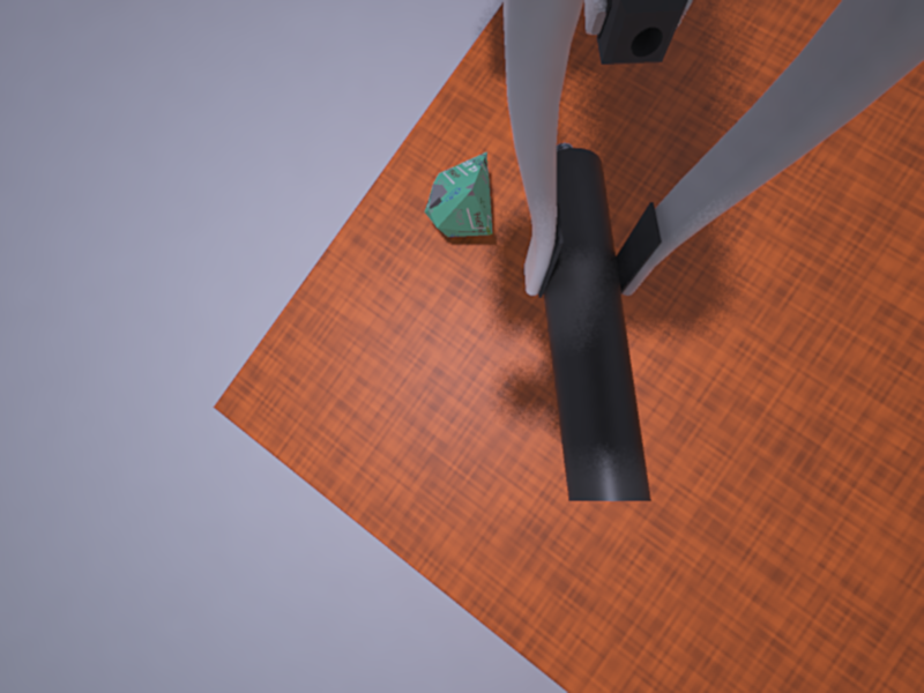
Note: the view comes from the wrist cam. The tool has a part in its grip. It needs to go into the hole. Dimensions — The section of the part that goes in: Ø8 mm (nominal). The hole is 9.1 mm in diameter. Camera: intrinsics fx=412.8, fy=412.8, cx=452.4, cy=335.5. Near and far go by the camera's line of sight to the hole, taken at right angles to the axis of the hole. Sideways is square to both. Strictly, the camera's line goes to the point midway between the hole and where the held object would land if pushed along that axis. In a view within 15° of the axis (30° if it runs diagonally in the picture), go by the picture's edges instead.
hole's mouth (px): [646, 42]
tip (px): [561, 151]
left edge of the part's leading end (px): [551, 154]
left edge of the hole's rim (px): [630, 48]
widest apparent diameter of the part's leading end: 23 px
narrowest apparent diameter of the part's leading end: 16 px
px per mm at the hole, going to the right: 3.8
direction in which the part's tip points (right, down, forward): [-0.01, -0.93, 0.37]
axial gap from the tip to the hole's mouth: 16 mm
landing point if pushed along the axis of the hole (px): [558, 117]
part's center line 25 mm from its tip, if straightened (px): [568, 207]
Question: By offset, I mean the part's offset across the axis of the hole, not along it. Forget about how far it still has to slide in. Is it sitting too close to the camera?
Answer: No
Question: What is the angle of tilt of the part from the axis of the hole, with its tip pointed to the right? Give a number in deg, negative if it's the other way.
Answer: -1
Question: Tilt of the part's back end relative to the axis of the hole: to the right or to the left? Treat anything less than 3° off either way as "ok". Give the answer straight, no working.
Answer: ok
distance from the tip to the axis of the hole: 34 mm
